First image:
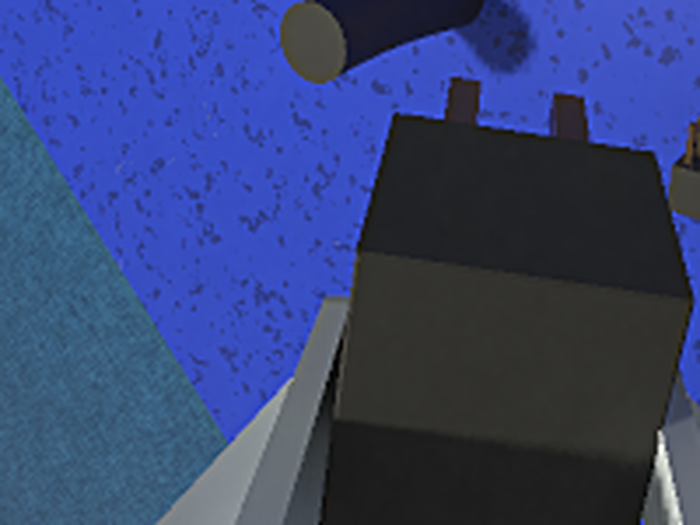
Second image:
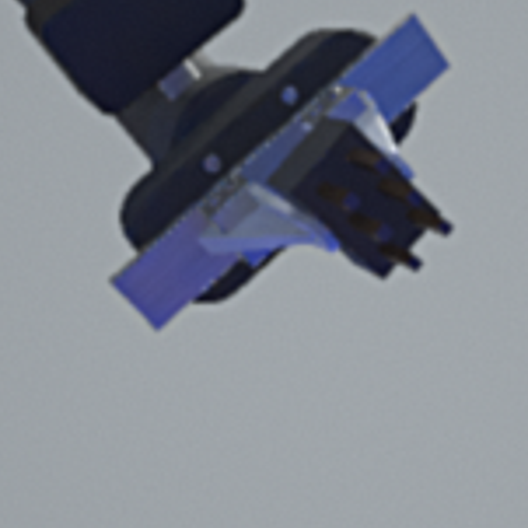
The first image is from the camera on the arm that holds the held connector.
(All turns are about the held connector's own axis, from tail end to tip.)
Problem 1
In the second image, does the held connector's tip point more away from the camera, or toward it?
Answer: toward
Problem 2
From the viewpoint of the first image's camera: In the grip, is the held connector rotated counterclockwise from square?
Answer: no
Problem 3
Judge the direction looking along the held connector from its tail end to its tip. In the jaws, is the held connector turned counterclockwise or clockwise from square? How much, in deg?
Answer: 7 deg clockwise
